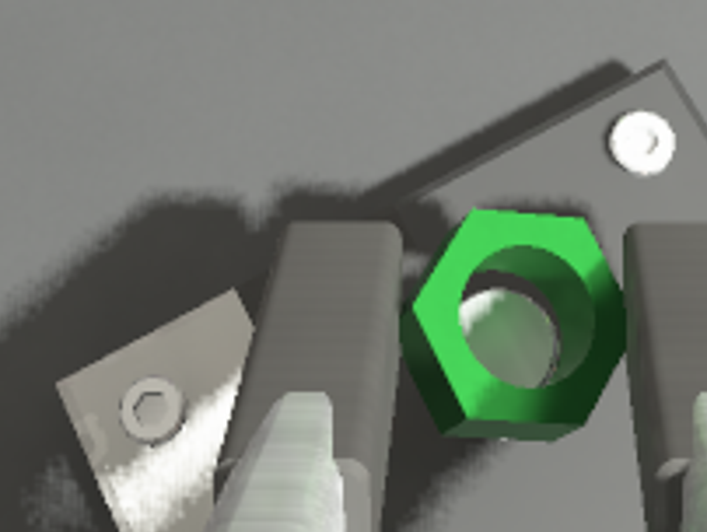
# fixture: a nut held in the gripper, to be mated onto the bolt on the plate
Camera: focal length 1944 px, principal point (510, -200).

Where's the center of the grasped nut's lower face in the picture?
(497, 337)
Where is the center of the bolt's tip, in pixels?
(498, 346)
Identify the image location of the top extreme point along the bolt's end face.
(498, 288)
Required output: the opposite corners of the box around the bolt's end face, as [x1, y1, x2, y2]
[440, 288, 555, 405]
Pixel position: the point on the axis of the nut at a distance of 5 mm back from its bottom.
(519, 321)
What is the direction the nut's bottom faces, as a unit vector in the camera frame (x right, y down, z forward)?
[-0.28, 0.44, 0.85]
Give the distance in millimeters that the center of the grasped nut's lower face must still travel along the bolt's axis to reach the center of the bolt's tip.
Unclear from nearly end-on: about 0 to 10 mm. A side view would help.
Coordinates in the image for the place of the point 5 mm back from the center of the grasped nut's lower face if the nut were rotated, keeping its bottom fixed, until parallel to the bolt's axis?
(497, 320)
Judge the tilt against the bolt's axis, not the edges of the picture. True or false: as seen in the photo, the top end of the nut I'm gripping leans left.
False
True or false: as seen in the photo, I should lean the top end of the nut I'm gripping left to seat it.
True
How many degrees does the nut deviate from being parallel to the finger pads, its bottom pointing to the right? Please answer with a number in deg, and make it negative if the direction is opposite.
-16.4
